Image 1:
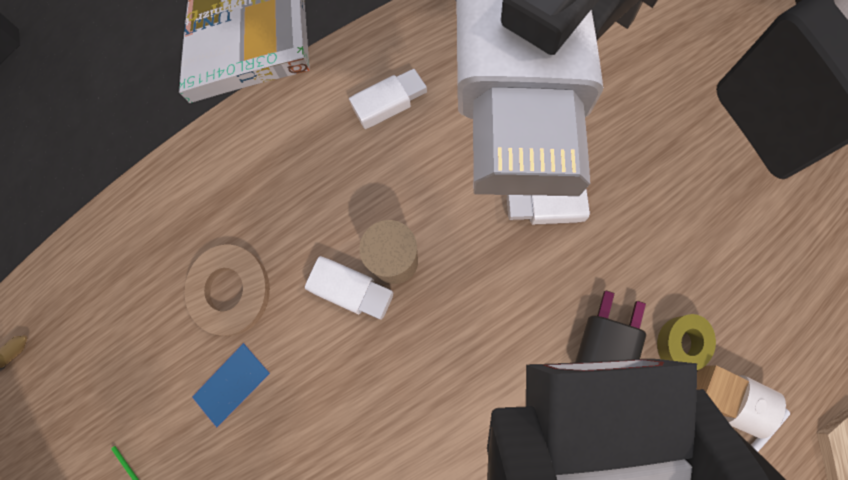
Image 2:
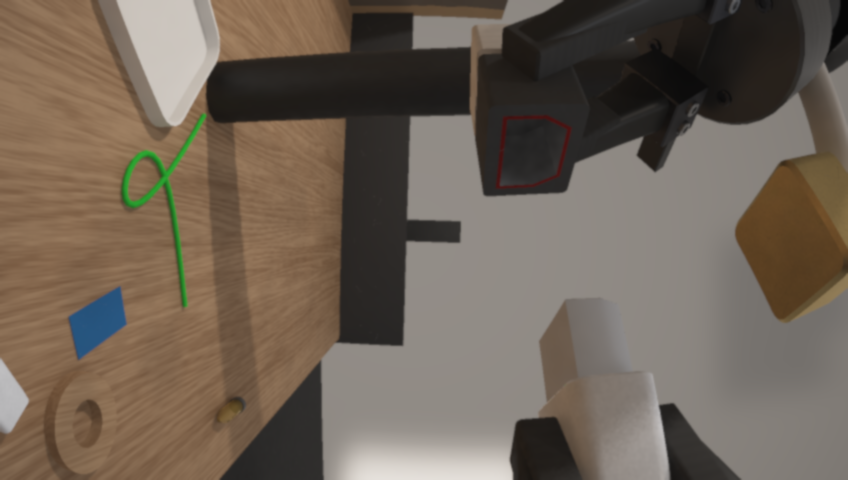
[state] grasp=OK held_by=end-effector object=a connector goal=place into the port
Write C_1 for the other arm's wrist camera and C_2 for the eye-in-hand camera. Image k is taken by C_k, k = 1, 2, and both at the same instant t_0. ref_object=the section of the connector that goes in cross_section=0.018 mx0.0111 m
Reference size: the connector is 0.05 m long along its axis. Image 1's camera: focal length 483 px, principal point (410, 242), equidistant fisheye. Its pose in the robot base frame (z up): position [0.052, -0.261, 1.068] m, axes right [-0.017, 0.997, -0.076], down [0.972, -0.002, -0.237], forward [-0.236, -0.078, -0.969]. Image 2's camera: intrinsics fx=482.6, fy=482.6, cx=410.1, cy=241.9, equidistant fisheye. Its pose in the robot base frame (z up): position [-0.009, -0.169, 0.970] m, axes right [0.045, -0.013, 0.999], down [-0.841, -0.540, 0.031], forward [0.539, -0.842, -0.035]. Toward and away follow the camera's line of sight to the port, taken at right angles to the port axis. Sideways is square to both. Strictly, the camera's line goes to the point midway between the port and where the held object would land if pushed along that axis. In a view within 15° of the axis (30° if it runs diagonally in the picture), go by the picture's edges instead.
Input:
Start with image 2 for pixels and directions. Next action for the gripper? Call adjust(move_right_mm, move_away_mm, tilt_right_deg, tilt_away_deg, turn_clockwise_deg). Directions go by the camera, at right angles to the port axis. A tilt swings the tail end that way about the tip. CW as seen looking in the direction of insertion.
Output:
adjust(-1.8, -15.4, 0, 1, -5)
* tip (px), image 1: (532, 185)
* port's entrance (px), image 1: (608, 365)
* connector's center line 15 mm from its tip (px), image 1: (528, 98)
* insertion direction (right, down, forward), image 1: [-0.01, 0.99, -0.17]
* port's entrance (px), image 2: (532, 154)
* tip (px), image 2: (578, 319)
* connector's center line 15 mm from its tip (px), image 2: (591, 397)
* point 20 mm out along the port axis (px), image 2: (553, 243)
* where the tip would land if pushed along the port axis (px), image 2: (552, 198)
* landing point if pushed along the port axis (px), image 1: (535, 372)
